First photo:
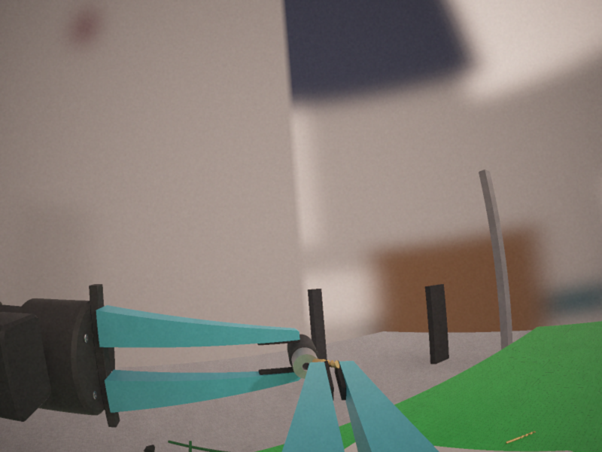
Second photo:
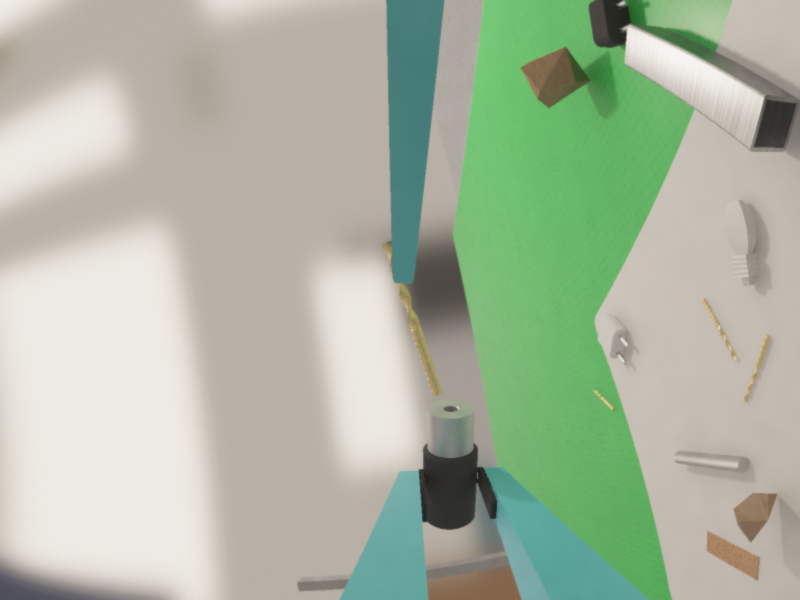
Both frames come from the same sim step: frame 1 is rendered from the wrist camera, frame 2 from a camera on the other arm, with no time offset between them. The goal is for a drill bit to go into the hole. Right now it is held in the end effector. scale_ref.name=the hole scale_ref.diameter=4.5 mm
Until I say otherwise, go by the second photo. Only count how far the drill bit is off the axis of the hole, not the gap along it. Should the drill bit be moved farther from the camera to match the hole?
No

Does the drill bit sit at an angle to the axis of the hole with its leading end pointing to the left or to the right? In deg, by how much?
17° right

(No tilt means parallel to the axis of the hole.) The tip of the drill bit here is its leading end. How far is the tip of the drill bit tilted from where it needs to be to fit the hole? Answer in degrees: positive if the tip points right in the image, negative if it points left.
+17°

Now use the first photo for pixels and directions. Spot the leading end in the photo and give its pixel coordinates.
[315, 361]

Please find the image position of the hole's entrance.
[306, 366]

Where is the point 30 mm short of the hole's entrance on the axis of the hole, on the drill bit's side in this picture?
[313, 387]

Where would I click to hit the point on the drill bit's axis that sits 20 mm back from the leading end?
[322, 362]

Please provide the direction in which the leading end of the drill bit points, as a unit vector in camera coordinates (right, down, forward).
[-0.13, 0.37, 0.92]

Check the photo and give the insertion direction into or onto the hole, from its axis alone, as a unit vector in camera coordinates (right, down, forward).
[-0.09, 0.08, 0.99]

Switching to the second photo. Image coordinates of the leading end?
[437, 394]

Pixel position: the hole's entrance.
[450, 408]

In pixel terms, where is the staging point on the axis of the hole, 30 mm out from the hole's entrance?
[450, 312]

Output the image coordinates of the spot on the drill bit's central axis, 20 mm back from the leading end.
[417, 334]

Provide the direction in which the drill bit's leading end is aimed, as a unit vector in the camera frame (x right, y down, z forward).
[0.32, 0.94, 0.10]

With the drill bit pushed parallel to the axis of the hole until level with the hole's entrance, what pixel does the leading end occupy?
[438, 403]

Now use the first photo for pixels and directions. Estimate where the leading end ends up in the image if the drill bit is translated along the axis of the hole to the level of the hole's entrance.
[314, 360]

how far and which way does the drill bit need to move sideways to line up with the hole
5 mm left
